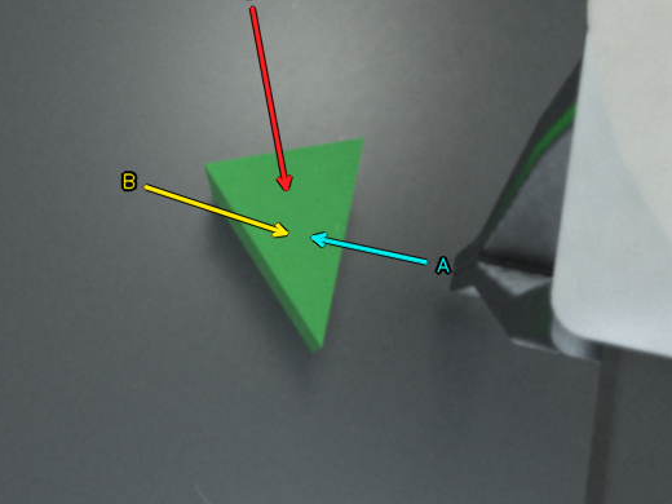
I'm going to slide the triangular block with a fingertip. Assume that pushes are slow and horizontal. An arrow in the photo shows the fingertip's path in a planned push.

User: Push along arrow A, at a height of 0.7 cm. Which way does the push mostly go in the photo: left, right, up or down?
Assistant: left

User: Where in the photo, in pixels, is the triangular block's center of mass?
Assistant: [293, 227]

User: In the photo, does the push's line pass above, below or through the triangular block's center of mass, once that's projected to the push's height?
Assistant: Through it

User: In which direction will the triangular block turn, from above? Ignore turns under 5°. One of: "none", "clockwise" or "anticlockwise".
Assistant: none
